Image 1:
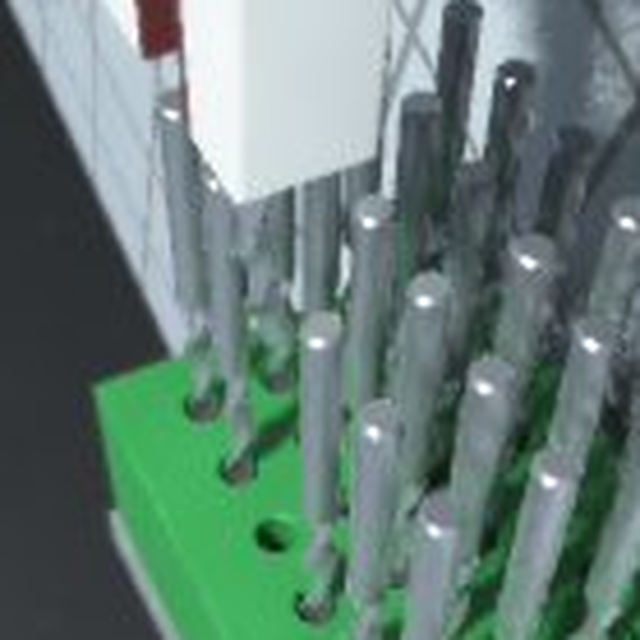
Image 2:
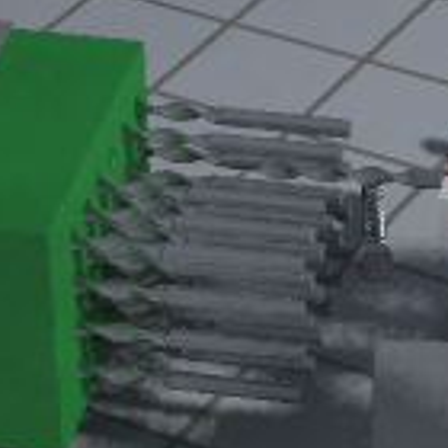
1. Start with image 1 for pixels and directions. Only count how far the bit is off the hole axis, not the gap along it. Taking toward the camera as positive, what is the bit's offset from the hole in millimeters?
-4.6 mm

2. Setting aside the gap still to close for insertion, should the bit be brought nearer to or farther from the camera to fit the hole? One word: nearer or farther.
nearer

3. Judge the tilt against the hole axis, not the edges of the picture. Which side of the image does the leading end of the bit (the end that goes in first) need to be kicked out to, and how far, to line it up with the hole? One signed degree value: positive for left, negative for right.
4°

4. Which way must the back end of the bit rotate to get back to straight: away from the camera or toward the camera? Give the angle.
Away from the camera, 14°

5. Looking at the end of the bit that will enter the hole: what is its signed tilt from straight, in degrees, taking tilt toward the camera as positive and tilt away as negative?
-14°
